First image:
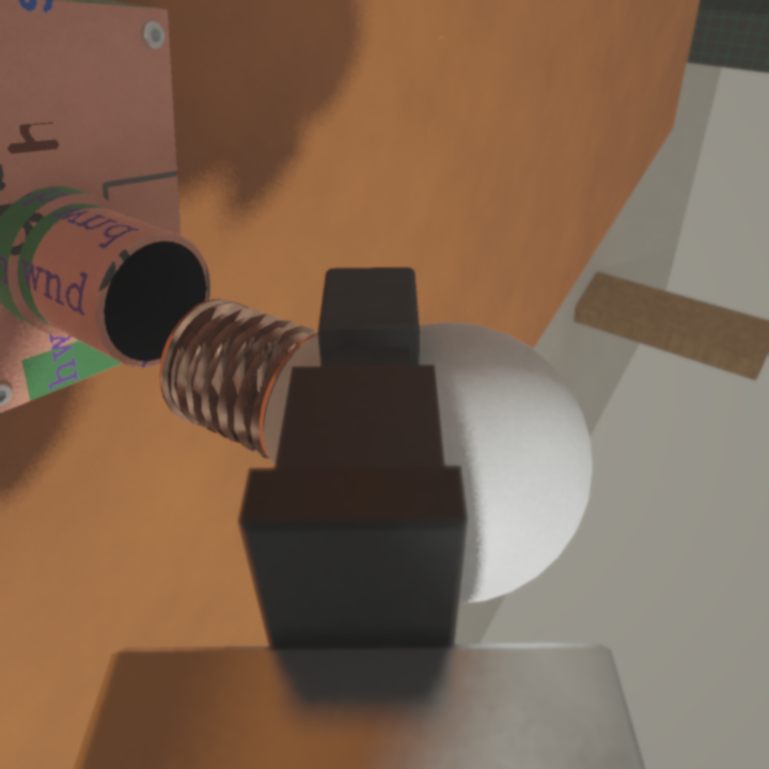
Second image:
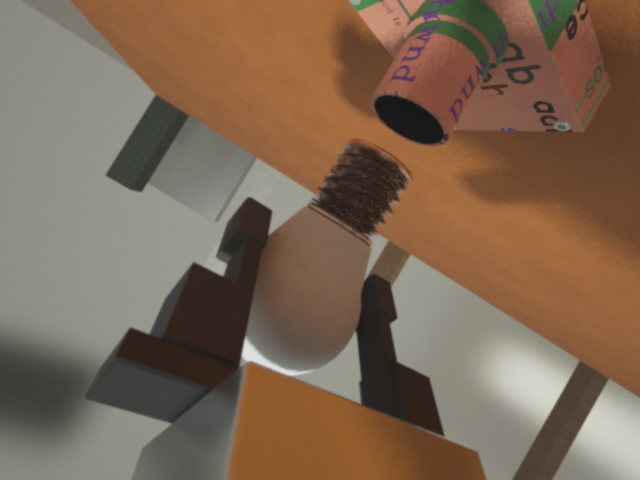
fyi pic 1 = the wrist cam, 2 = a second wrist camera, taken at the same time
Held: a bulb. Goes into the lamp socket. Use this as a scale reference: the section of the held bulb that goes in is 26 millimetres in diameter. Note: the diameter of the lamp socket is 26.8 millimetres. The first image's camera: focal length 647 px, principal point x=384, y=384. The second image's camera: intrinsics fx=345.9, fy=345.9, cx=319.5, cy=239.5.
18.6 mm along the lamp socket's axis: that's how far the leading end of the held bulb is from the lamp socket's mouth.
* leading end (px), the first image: x=205, y=358
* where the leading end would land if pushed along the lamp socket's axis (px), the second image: x=409, y=112

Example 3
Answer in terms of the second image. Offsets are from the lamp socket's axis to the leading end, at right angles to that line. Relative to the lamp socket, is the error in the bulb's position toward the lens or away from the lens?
Toward the lens

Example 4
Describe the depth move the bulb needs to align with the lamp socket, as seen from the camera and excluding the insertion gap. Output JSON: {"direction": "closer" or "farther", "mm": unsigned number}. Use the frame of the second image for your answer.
{"direction": "farther", "mm": 6}
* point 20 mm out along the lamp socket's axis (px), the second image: x=378, y=170
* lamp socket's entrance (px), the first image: x=159, y=302
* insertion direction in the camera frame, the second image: [0.52, -0.86, 0.03]
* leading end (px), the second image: x=380, y=160
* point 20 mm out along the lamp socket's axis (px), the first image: x=225, y=332
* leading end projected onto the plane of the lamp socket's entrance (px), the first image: x=144, y=328
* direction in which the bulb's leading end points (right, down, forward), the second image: [0.53, -0.85, -0.02]

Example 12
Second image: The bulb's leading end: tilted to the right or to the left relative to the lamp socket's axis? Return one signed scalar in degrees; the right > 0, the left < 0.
1.3

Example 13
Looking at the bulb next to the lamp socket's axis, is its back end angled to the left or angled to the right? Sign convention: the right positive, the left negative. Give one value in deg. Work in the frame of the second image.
-1.3
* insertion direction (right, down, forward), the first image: [-0.83, -0.35, 0.44]
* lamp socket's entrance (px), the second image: x=407, y=121

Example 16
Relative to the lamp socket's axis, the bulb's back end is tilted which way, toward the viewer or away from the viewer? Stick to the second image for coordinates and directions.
away

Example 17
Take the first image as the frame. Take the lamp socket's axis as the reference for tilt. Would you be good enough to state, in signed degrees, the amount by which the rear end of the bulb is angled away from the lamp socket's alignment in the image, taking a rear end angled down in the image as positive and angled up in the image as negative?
-2.2°
